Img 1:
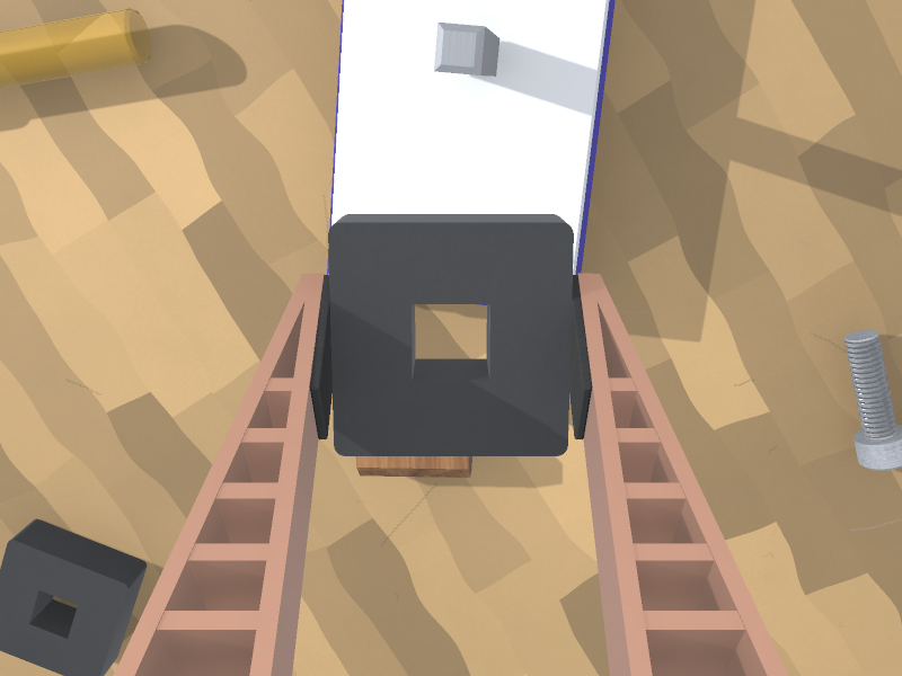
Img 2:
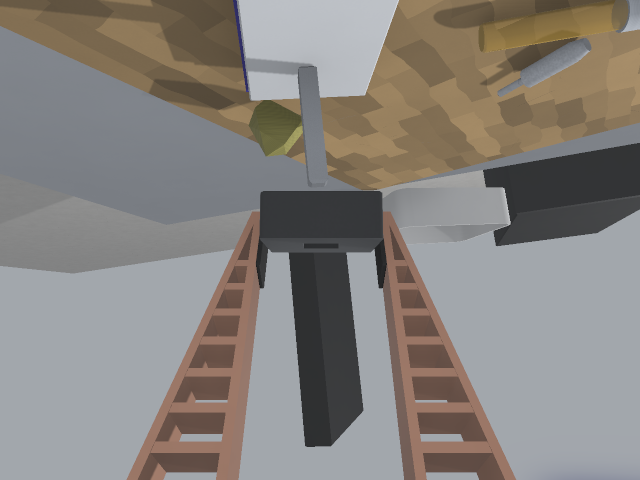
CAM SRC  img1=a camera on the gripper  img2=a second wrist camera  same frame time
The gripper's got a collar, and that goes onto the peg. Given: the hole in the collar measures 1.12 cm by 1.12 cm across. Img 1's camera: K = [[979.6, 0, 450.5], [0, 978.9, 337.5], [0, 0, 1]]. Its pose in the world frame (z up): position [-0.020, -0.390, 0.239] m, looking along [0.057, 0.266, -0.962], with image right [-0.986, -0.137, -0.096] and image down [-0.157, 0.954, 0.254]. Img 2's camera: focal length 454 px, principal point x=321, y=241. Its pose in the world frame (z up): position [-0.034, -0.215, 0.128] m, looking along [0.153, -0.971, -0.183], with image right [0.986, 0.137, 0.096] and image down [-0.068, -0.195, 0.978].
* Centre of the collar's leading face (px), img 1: x=451, y=323
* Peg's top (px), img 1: x=458, y=48
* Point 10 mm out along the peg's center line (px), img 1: x=453, y=46
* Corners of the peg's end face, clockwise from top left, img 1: x=443, y=30, x=476, y=32, x=473, y=67, x=440, y=64
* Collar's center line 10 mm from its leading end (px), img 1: x=451, y=337
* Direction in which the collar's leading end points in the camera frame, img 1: [0.00, -0.22, 0.98]
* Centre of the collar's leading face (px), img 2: x=321, y=204
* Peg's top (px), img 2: x=318, y=185
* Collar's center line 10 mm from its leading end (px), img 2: x=321, y=235
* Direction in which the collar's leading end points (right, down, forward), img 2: [0.00, -0.99, 0.14]
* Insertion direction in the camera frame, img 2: [-0.10, -0.98, 0.18]
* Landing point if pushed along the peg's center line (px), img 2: x=315, y=145
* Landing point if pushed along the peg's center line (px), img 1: x=461, y=297
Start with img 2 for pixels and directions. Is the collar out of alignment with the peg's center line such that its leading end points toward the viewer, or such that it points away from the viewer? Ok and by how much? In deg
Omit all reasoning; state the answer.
Toward, 2 deg
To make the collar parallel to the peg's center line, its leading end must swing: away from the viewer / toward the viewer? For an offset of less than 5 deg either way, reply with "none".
none
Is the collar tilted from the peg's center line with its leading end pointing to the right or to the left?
Right
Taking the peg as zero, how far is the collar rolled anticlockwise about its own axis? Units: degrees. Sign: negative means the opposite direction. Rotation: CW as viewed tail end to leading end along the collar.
5
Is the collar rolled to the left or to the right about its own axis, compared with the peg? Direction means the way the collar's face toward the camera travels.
Left
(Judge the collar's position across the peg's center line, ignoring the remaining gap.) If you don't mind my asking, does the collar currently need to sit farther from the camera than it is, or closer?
farther
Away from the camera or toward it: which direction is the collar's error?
Toward the camera.
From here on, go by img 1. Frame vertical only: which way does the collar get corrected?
Toward the top
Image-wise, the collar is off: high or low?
Low
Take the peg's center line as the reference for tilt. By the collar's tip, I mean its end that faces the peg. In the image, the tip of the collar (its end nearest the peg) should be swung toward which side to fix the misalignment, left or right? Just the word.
right
